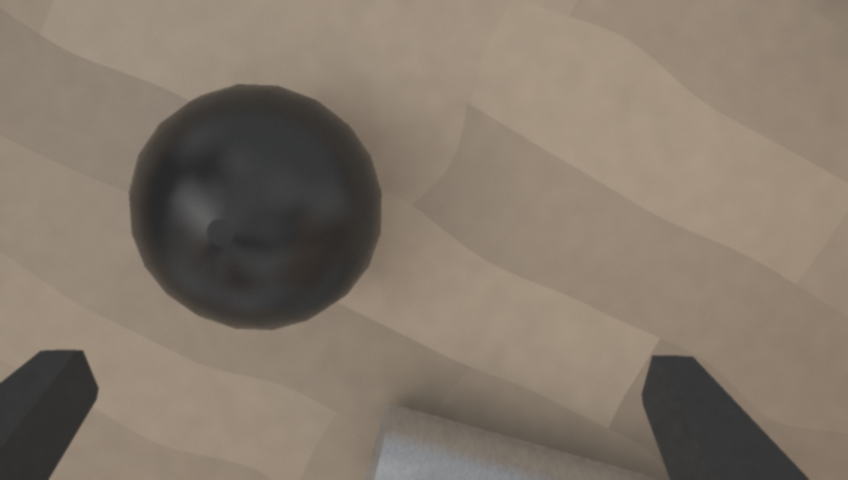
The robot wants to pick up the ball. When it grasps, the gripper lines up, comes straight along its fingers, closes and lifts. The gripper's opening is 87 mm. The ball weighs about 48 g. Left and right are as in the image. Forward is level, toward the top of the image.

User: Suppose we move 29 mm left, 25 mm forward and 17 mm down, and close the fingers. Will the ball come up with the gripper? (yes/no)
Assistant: no

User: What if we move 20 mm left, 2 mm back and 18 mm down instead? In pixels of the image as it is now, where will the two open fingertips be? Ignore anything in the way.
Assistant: (42, 338) and (506, 342)

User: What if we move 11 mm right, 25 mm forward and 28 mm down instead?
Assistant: (212, 186) and (661, 189)

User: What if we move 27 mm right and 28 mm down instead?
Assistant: (303, 310) and (733, 314)

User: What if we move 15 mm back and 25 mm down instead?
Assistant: (168, 387) and (597, 391)
